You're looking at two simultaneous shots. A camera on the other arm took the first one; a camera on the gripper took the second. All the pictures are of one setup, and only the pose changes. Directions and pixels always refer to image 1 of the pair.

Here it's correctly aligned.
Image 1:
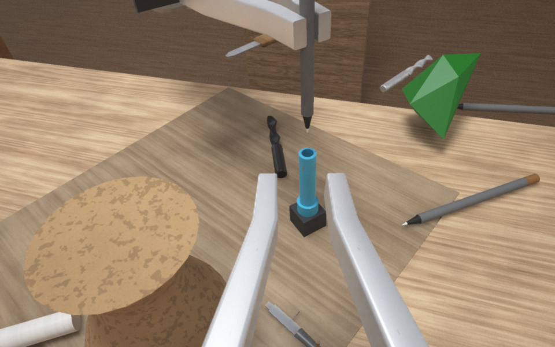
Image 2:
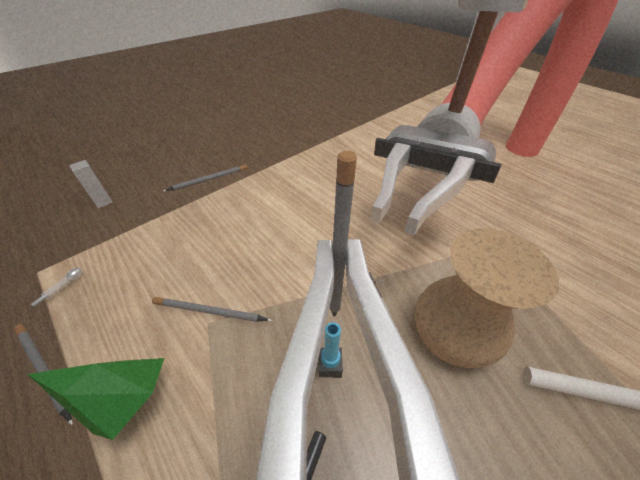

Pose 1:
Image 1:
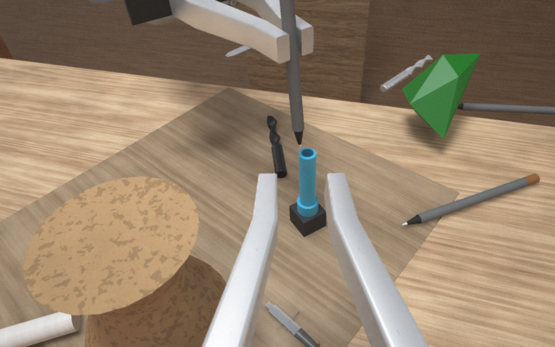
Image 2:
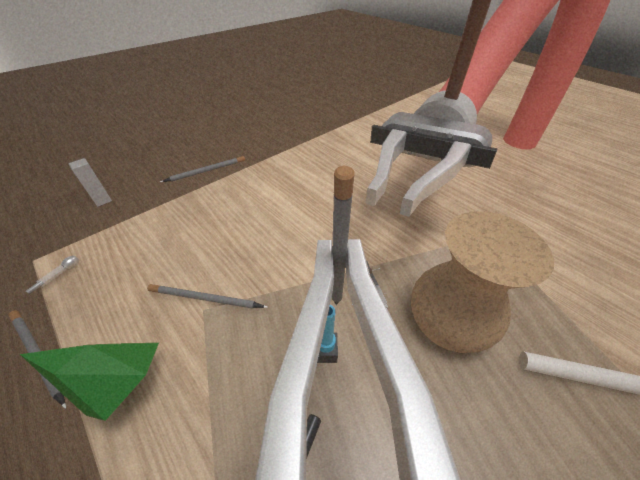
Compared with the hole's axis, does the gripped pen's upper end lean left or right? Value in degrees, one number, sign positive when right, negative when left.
-3
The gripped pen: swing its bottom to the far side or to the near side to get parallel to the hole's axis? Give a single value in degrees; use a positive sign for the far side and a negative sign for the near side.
+8
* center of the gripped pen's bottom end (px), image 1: (300, 148)
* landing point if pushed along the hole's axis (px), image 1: (300, 156)
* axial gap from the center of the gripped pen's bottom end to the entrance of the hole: 6.9 mm

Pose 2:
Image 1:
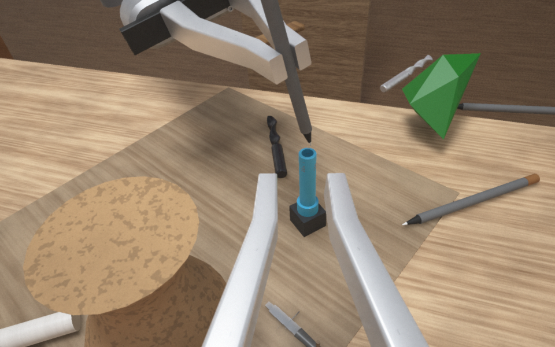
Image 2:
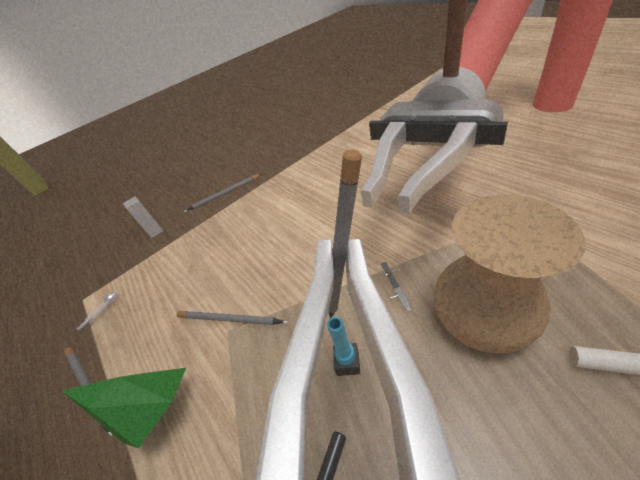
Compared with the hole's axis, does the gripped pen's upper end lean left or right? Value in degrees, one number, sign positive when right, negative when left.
-11
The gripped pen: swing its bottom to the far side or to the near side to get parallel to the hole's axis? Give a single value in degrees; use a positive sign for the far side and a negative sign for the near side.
-8
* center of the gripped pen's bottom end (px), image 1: (310, 145)
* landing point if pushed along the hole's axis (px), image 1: (310, 152)
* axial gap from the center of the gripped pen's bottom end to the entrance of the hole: 6.1 mm

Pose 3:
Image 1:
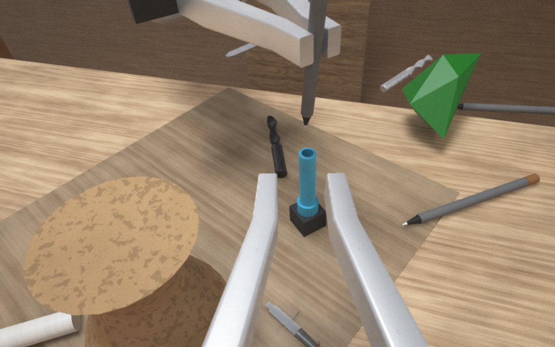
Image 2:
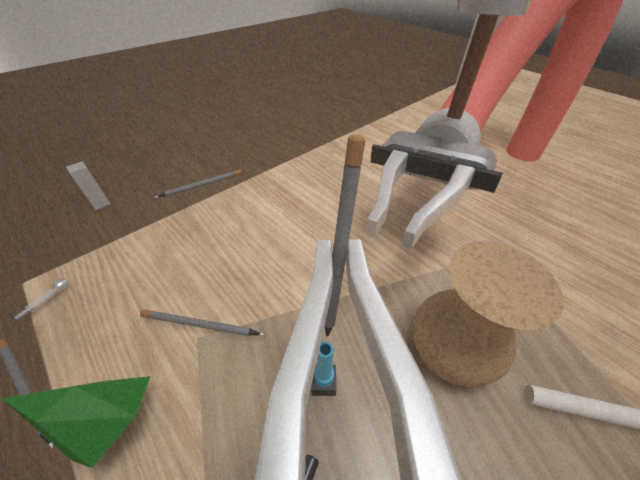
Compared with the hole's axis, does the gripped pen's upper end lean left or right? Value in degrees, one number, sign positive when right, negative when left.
+4
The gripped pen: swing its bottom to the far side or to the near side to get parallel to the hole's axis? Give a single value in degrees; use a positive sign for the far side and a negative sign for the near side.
-15
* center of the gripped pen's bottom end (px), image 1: (305, 127)
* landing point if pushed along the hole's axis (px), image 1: (305, 151)
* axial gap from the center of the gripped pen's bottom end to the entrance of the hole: 19.5 mm

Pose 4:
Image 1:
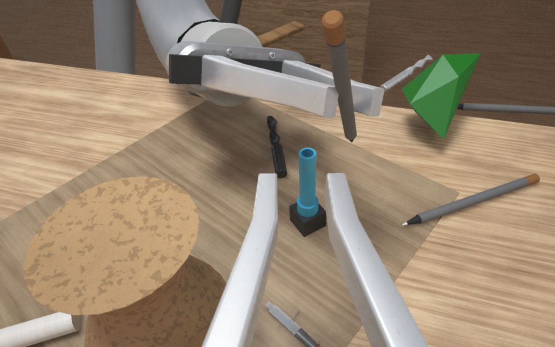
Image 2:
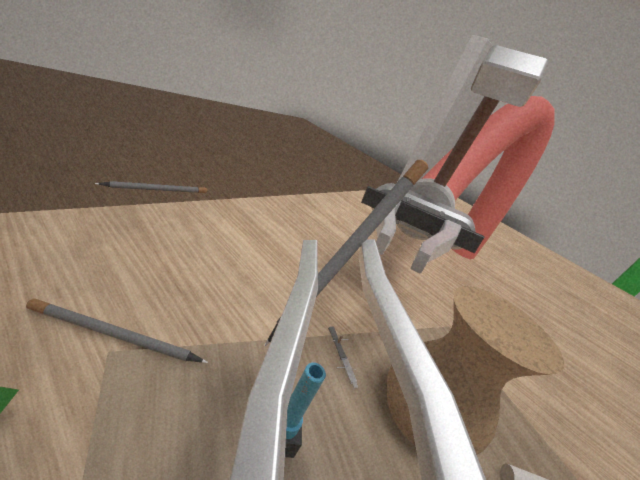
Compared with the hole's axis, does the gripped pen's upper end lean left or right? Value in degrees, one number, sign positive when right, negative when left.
-7
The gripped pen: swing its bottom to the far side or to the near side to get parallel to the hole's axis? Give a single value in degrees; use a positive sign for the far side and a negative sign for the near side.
-31
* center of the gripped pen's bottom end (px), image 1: (351, 142)
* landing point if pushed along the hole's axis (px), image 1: (351, 144)
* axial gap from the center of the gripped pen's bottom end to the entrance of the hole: 1.7 mm

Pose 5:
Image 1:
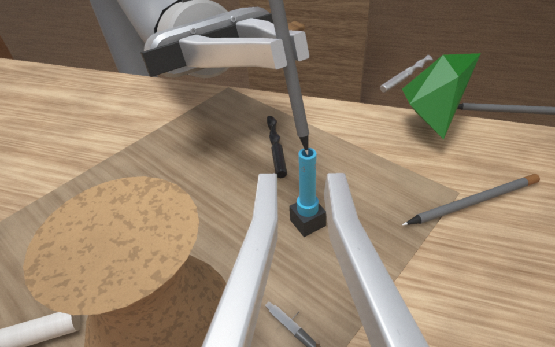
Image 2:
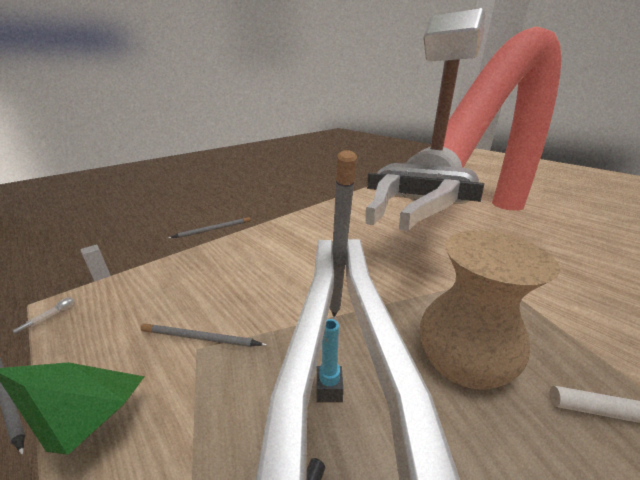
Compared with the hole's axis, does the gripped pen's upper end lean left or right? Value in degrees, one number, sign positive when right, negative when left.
-10
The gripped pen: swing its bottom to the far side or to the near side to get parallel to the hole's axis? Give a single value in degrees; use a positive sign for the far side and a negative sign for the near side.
+15
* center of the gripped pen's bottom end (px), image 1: (307, 154)
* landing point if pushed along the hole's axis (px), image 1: (307, 157)
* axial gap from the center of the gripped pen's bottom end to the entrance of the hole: 2.6 mm
